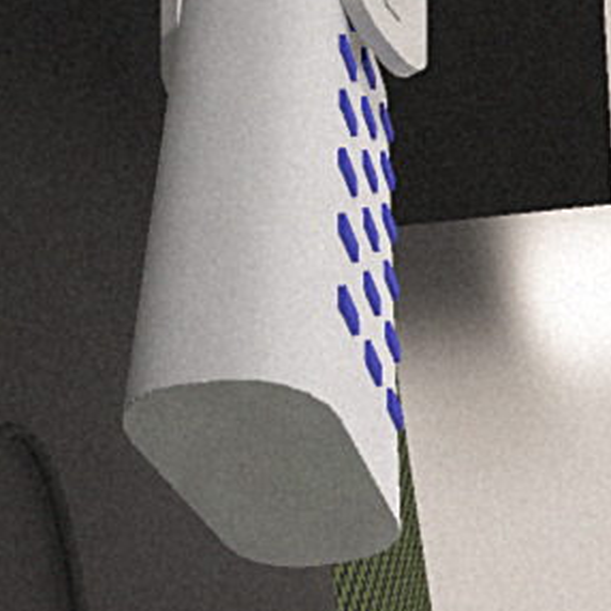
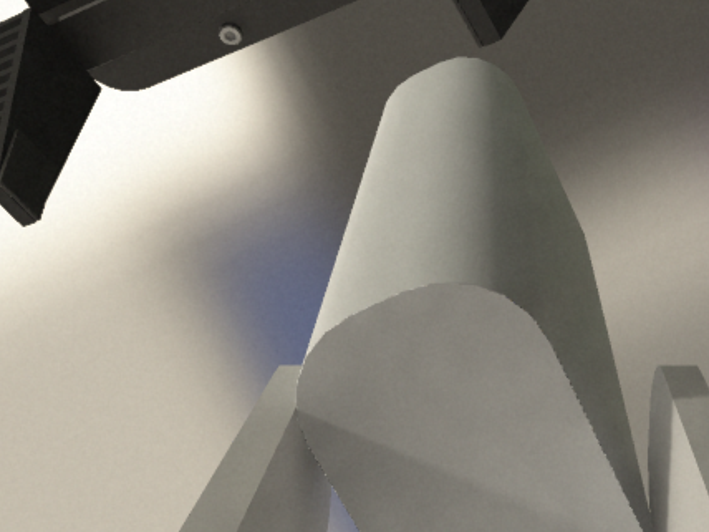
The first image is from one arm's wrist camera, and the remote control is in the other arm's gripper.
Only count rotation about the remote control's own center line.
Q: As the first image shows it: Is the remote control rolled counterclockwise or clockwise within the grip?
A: Clockwise
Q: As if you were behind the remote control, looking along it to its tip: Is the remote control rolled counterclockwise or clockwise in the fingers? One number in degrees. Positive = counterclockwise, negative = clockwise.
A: 25
